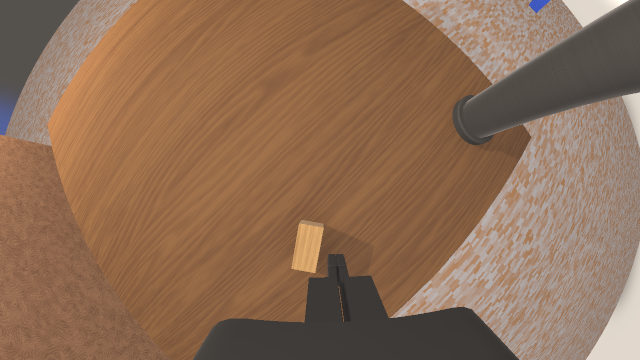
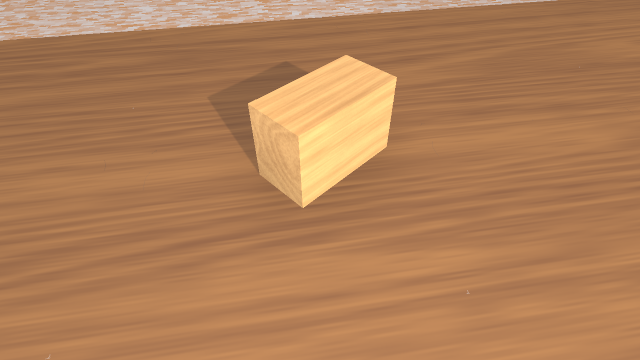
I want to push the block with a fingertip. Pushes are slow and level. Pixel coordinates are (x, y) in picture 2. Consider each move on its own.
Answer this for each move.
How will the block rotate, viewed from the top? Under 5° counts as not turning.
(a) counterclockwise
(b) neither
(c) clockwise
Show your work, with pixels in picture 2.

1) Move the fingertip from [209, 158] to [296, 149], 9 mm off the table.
Center of mass: [325, 127]
Looking along the push, its line passes 1 mm left of the center of mass.
The fingertip meets that side 54° from head-on, so it slides along it, and the force ends up right of the center of mass.
That turns it counterclockwise.
Answer: a

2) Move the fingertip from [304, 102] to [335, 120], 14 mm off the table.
Center of mass: [325, 127]
Looking along the push, its line passes 16 mm left of the center of mass.
Pushing on the left turns it clockwise.
Answer: c
